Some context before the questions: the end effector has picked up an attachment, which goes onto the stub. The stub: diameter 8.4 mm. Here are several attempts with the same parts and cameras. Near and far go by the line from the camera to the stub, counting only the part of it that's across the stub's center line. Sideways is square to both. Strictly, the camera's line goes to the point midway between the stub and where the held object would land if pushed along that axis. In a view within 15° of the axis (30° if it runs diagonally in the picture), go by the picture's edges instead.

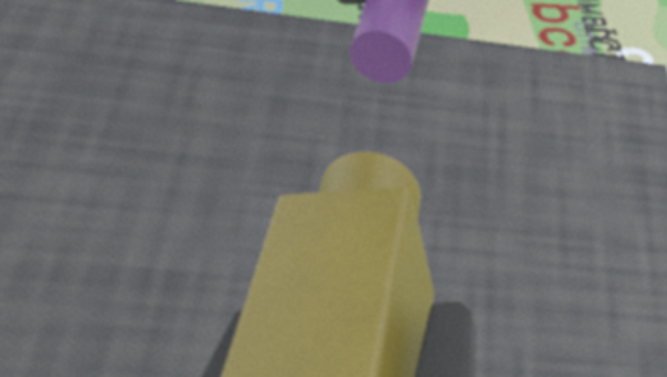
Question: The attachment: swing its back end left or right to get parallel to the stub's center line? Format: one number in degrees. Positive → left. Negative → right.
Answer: 2

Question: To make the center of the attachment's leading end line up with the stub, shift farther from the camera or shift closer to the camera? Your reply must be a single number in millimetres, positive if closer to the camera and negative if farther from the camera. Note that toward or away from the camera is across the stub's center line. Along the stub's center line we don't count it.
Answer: 5.7

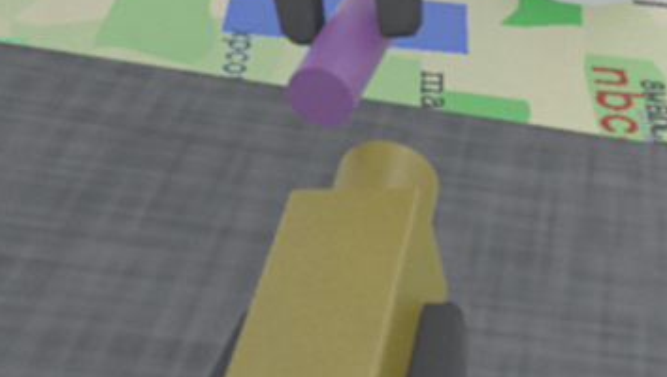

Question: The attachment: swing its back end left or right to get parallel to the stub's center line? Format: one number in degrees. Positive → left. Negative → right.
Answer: 7

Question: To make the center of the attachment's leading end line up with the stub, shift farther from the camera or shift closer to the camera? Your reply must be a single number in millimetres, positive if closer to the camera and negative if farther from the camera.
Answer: 3.6

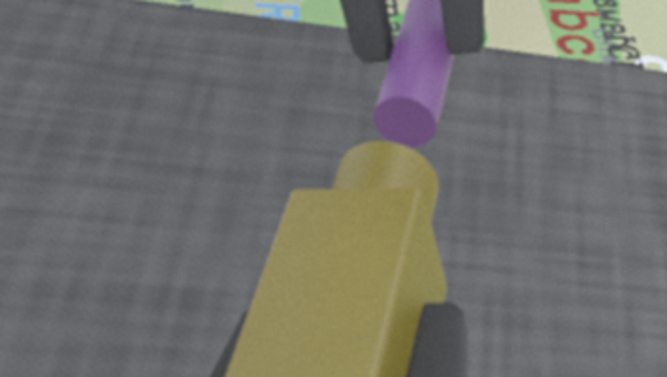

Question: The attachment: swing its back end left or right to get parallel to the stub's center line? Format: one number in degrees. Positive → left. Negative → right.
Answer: 0

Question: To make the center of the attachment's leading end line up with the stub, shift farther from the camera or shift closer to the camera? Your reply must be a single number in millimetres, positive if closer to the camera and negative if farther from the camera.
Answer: 0.0

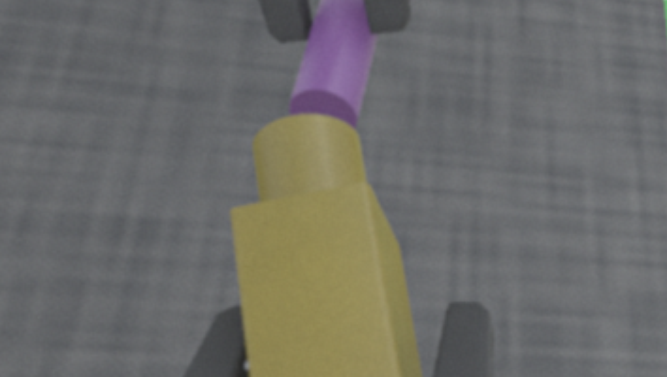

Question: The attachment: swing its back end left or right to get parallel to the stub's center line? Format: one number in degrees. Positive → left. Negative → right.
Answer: 19

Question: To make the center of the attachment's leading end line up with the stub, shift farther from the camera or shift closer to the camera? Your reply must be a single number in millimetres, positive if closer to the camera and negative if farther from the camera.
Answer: -2.1
